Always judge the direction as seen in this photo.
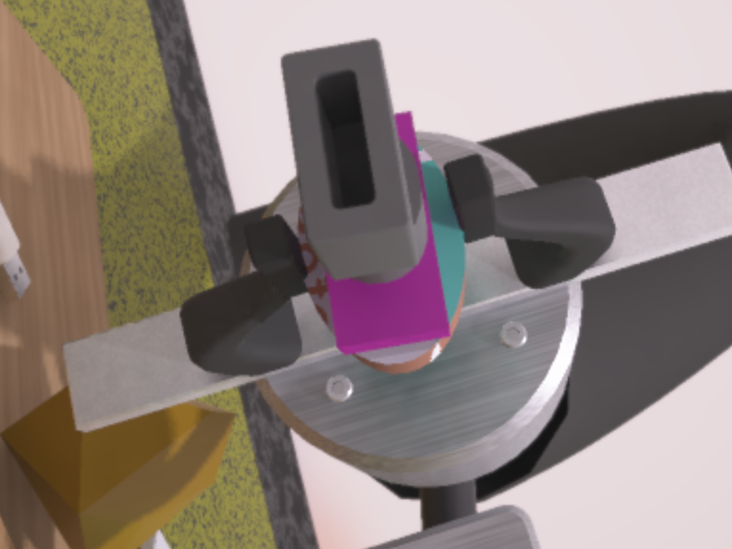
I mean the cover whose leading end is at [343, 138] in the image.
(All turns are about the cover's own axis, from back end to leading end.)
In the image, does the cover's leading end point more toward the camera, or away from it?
Toward

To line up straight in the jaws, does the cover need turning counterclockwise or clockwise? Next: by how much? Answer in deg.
Counterclockwise, 7°
